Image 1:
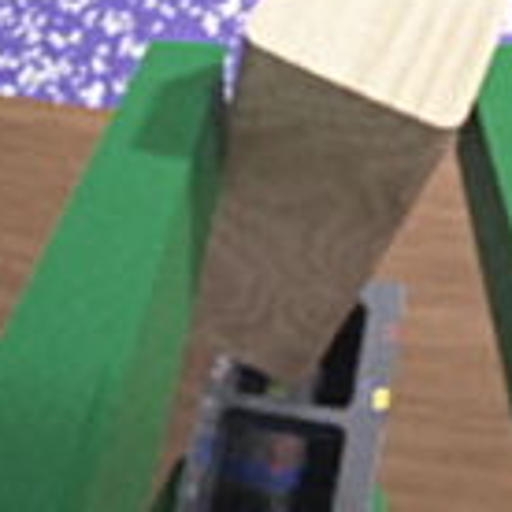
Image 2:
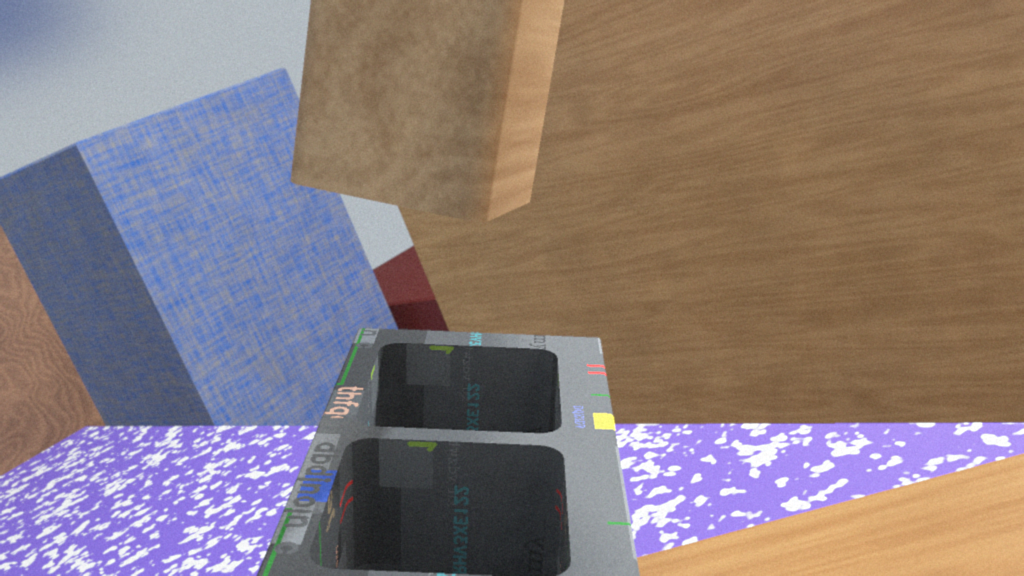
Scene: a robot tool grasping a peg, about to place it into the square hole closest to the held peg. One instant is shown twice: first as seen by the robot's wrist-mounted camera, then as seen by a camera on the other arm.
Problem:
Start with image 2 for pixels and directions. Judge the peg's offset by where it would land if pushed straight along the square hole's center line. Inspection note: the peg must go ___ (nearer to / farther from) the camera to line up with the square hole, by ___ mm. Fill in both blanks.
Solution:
Nearer to, 1.4 mm
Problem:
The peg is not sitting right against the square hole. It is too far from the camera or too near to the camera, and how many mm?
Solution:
Too far from the camera, by 1.4 mm.
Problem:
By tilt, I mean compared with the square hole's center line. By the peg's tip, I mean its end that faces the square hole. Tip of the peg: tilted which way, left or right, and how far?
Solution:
8° to the left
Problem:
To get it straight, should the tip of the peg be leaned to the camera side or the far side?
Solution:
Lean it 6° to the far side.
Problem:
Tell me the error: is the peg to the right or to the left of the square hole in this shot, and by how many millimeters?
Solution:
To the left, 6.5 millimeters
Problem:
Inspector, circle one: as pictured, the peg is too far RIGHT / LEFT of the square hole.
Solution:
Left
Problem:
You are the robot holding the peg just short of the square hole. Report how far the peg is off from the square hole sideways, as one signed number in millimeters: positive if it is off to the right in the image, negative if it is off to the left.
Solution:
-6.5 mm
